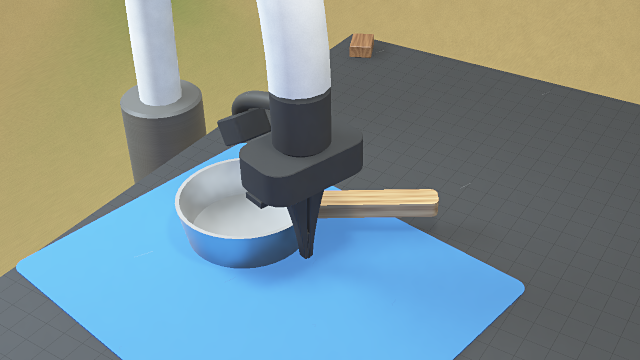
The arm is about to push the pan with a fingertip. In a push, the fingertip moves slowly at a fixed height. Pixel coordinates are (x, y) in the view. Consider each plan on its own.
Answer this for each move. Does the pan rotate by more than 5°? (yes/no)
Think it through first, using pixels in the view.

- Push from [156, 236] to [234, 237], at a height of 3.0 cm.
Center of mass: [258, 217]
Looking along the push, its line passes 4.9 cm right of the center of mass.
Pushing on the right turns it counterclockwise.
Answer: yes

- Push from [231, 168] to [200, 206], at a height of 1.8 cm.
Center of mass: [258, 217]
Looking along the push, its line passes 5.3 cm right of the center of mass.
Pushing on the right turns it counterclockwise.
Answer: yes

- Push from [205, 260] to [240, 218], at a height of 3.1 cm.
Center of mass: [258, 217]
Looking along the push, its line passes 0.2 cm left of the center of mass.
That leaves almost no lever to turn it.
Answer: no
